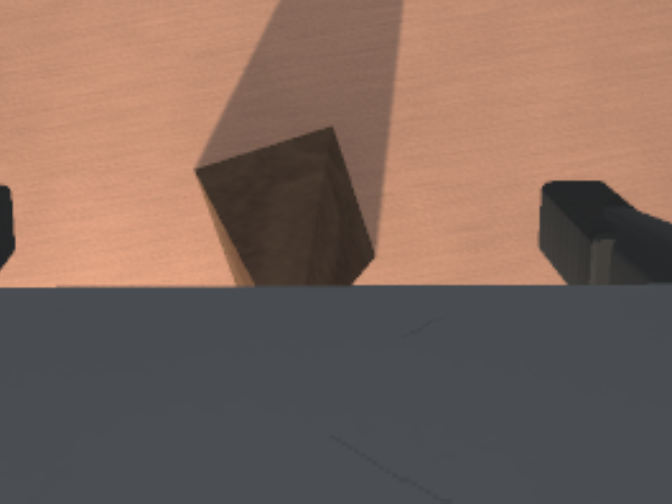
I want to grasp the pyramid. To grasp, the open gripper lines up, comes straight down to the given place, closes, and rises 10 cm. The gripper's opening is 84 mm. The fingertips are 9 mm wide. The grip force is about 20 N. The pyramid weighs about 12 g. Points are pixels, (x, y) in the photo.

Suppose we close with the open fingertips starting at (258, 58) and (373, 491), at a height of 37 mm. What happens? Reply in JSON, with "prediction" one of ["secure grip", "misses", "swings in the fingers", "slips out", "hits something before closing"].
{"prediction": "secure grip"}
